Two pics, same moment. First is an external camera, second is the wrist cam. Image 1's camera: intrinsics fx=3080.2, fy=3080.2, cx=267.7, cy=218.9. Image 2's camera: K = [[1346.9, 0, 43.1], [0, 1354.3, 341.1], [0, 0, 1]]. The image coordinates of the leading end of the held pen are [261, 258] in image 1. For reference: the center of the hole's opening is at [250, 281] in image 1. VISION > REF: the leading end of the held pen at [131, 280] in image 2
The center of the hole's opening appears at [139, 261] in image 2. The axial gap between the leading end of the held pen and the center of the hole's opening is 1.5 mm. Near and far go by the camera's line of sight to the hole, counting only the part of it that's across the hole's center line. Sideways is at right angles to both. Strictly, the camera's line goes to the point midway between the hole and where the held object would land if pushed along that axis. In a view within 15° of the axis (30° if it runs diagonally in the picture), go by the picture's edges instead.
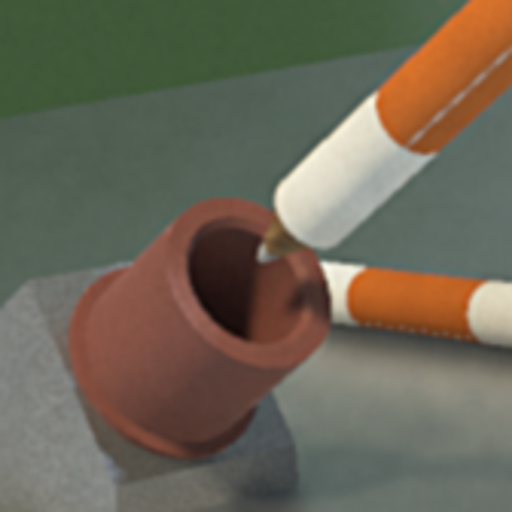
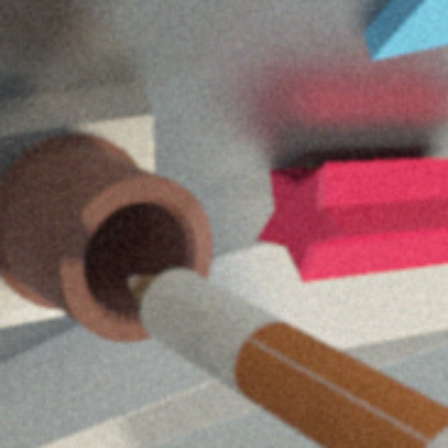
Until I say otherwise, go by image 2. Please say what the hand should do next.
Shift the held pen 3.1 mm toward the top of the picture. Then guide it straight in.
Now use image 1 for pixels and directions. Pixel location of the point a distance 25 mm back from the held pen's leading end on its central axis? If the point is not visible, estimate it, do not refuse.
[358, 167]
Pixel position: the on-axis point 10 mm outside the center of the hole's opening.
[287, 246]
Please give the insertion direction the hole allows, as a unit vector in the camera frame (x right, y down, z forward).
[-0.50, 0.48, 0.72]
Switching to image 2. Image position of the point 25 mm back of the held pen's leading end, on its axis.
[218, 331]
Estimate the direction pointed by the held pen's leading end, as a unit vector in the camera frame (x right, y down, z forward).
[-0.41, -0.31, 0.86]
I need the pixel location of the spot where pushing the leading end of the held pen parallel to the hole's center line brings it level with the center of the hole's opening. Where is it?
[126, 278]
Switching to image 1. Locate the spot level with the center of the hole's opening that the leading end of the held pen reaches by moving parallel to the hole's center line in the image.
[255, 264]
